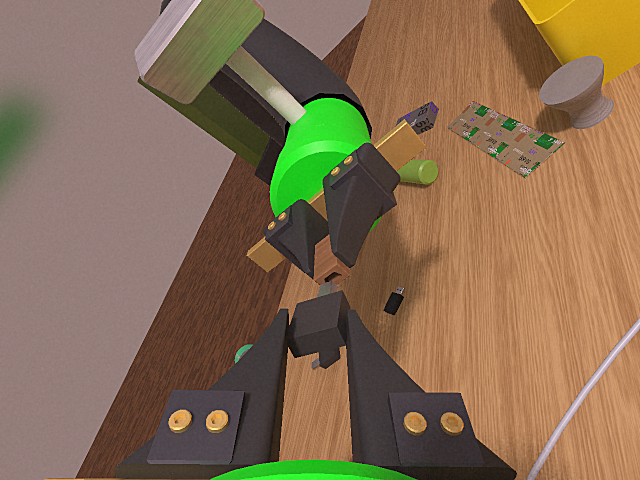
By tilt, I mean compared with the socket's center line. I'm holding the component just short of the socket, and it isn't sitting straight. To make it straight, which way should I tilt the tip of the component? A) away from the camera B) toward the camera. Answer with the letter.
B
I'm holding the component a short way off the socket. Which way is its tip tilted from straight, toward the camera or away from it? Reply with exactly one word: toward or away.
away
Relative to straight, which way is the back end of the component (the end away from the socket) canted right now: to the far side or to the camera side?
Camera side
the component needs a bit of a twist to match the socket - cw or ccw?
ccw
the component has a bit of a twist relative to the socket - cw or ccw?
cw
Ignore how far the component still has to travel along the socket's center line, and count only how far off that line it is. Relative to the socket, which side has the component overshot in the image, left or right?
Left
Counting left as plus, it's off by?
1.7 mm
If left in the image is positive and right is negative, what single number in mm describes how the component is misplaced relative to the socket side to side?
+1.7 mm
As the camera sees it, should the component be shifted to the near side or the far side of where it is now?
the near side
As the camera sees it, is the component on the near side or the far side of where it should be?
the far side
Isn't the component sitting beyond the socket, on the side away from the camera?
Yes
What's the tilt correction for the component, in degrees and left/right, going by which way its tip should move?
7° left
